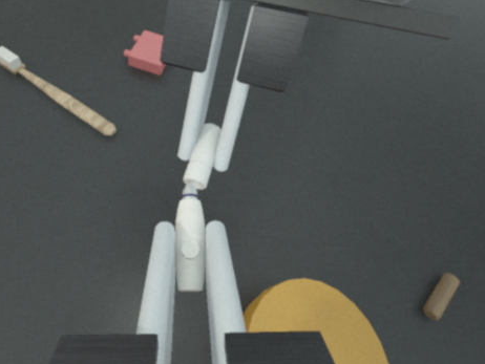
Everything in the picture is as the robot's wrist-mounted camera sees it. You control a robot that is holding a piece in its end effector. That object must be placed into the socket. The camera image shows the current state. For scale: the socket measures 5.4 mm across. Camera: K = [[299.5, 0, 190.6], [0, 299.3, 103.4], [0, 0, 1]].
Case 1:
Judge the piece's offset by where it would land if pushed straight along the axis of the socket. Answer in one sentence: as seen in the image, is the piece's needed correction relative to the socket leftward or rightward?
Its needed correction is rightward.

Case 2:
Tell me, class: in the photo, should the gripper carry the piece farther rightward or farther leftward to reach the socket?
It should carry it farther rightward.

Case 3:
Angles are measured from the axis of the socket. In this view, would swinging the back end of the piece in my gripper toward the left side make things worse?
No

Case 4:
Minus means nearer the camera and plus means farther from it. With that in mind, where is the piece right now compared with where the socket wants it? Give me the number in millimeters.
-7.8 mm
